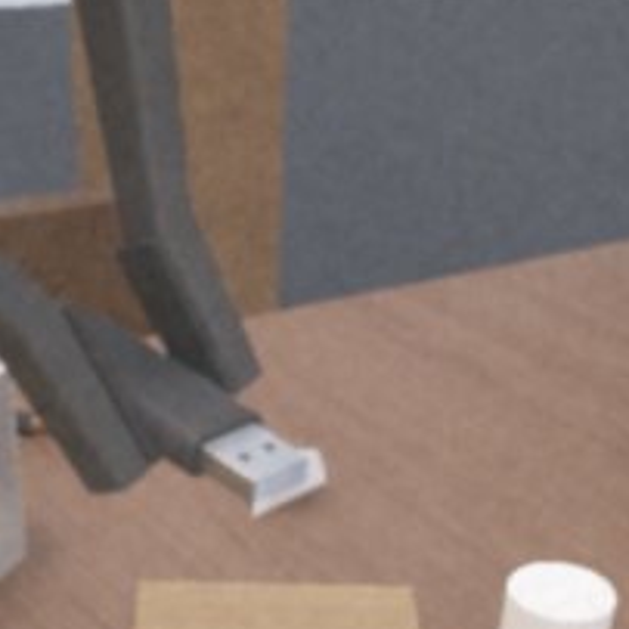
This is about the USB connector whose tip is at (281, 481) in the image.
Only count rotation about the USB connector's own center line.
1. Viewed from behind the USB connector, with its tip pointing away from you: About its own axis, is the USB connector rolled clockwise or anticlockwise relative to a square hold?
anticlockwise
